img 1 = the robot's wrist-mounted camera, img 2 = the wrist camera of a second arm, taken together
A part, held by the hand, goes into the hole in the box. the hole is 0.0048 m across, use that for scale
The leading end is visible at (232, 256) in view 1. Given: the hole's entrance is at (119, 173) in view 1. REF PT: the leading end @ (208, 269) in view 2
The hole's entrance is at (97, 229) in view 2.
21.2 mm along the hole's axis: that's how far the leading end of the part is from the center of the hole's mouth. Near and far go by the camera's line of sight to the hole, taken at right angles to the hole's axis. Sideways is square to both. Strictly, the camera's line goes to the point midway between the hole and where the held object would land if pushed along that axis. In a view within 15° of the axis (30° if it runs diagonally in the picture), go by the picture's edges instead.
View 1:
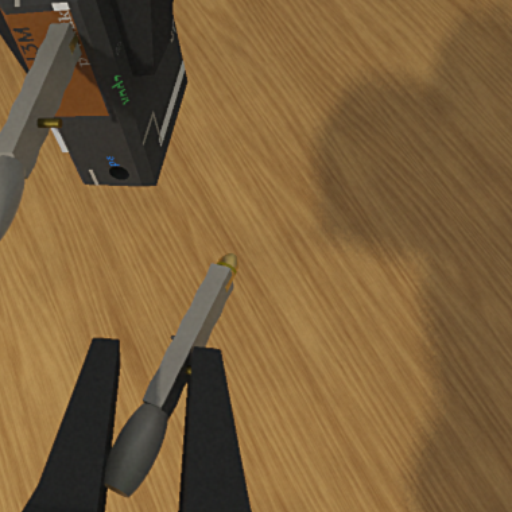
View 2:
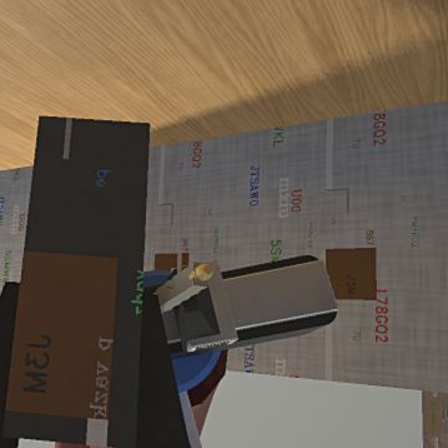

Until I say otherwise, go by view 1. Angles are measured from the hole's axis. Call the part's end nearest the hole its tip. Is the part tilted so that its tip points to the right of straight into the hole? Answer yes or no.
yes
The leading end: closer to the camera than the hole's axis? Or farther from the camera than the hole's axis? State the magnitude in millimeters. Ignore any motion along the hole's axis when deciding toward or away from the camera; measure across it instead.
11.7 mm closer
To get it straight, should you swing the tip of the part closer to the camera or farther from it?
farther
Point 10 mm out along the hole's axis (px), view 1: (107, 207)
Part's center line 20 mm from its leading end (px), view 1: (190, 340)
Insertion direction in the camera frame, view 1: [0.27, -0.86, 0.43]
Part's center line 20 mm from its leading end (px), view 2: (178, 288)
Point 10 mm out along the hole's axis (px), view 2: (95, 243)
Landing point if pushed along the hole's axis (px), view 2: (229, 244)
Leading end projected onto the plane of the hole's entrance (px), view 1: (250, 173)
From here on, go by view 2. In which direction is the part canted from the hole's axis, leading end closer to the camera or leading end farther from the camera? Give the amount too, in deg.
7 deg farther
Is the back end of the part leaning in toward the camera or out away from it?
toward
